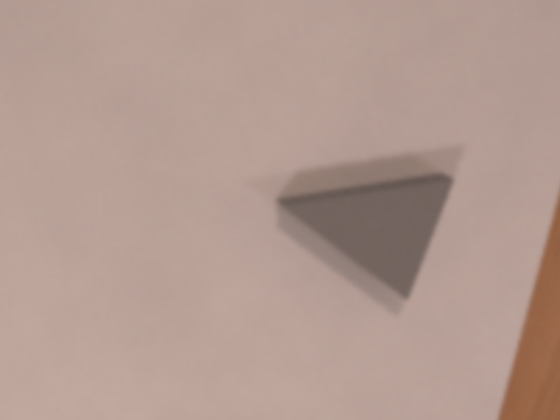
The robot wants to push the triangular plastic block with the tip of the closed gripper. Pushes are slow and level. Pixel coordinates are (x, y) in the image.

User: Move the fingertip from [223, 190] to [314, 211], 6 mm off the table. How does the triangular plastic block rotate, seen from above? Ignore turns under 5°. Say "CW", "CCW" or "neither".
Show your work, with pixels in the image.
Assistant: In the image, it goes mostly right.
The center of mass is at [376, 226].
The push's line passes through the center of mass.
Pushing right, through the center of mass, slides it with almost no turn.
Answer: neither
